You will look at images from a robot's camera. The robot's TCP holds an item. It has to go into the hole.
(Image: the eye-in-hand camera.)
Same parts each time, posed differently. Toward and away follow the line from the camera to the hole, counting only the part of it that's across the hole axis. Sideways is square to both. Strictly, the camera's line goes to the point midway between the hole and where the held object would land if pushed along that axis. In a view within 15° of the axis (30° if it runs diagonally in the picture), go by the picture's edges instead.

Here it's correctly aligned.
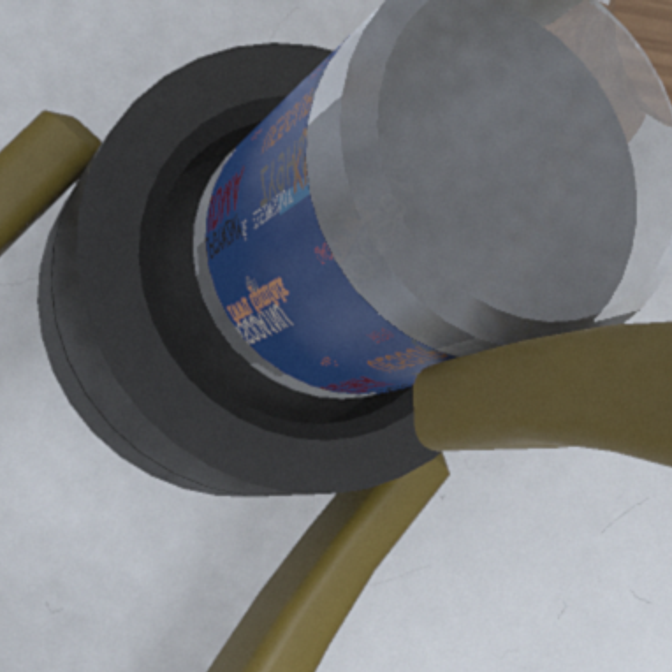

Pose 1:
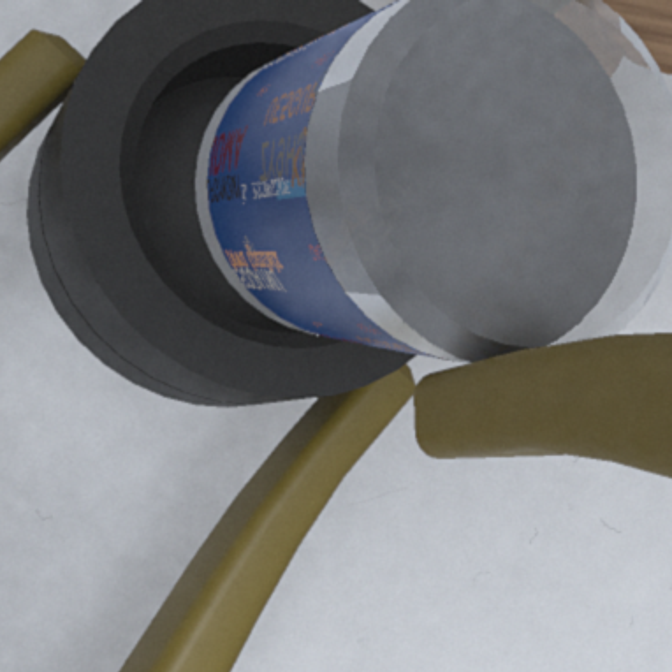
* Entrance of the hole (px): [292, 185]
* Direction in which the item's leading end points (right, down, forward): [-0.52, -0.13, 0.85]

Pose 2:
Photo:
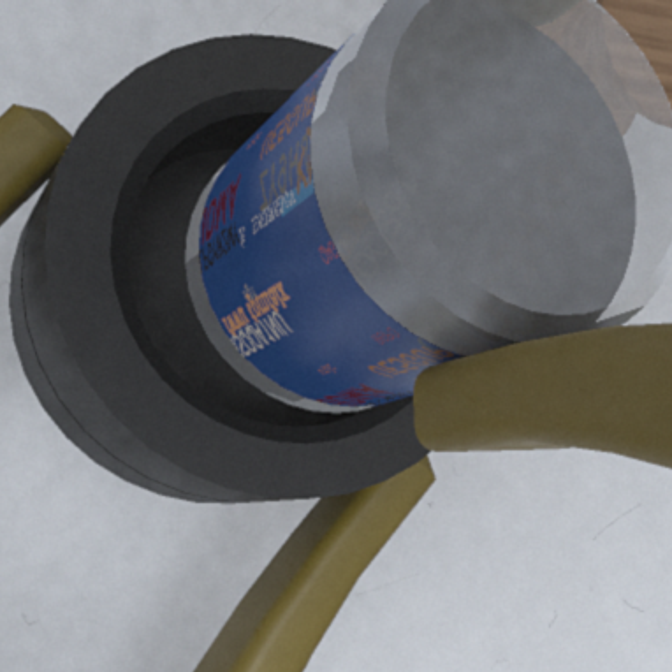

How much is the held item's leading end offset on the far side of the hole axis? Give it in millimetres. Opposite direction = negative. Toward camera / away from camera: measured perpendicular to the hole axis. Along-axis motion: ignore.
1
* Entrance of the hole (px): [300, 265]
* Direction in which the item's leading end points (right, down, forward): [-0.55, 0.11, 0.83]

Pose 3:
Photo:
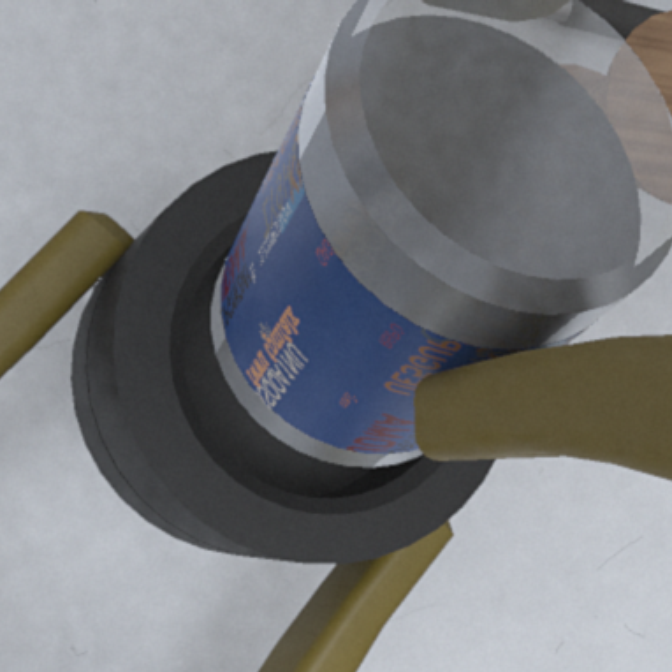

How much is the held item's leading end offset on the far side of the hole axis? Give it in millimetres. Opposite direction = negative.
-3
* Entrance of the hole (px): [334, 354]
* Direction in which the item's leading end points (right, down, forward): [-0.46, 0.30, 0.84]

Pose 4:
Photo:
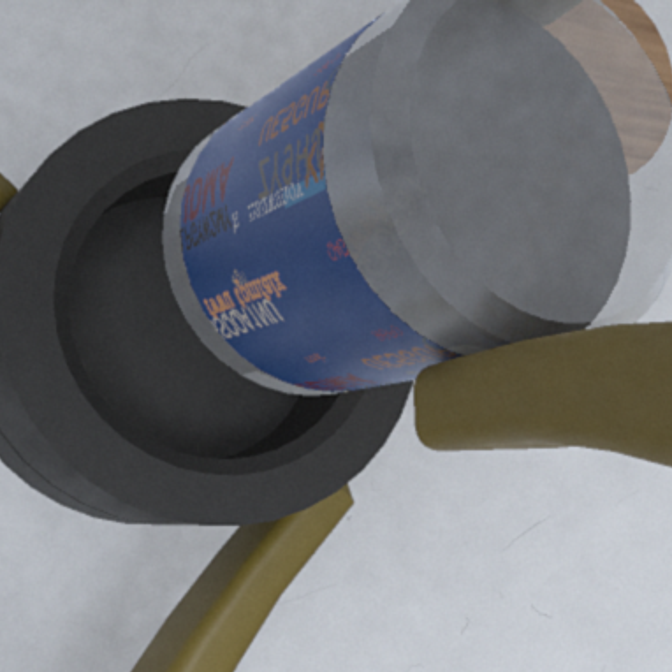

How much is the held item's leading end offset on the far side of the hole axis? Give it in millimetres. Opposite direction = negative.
3
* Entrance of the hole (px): [229, 311]
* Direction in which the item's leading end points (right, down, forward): [-0.62, 0.06, 0.78]

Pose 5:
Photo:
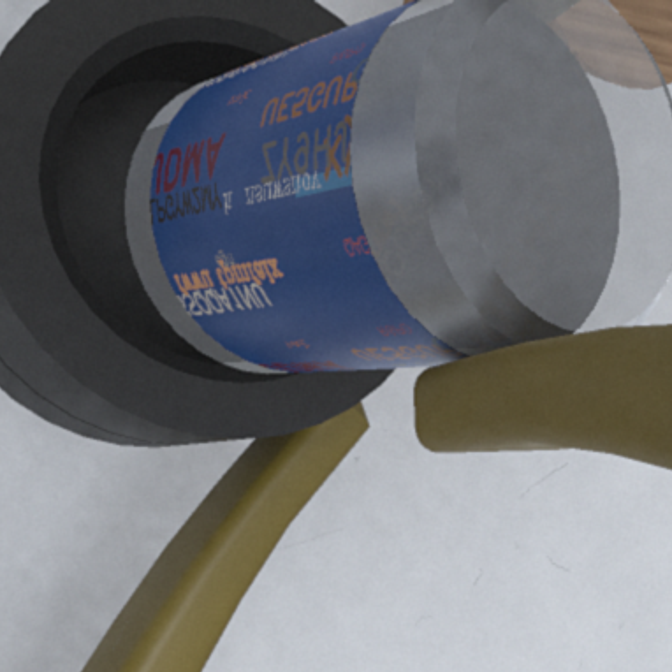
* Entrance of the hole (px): [237, 200]
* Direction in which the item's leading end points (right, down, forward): [-0.74, 0.00, 0.68]

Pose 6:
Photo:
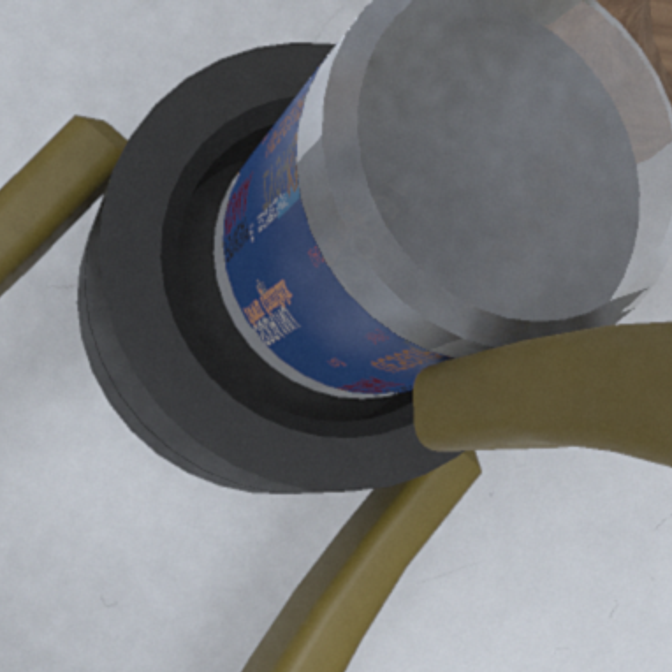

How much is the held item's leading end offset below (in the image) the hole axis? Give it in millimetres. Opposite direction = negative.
0
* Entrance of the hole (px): [342, 265]
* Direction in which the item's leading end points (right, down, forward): [-0.46, 0.07, 0.89]

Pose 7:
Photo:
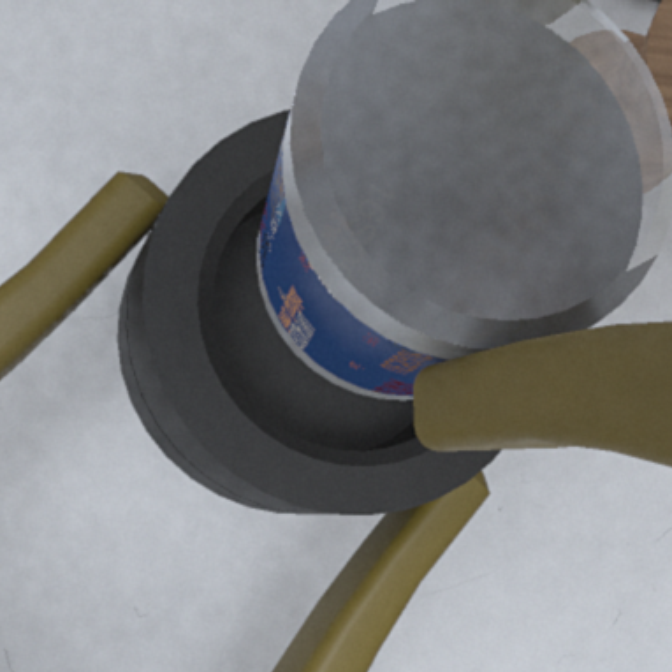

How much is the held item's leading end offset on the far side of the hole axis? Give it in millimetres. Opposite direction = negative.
1
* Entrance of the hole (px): [362, 308]
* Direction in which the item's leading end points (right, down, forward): [-0.32, 0.07, 0.94]
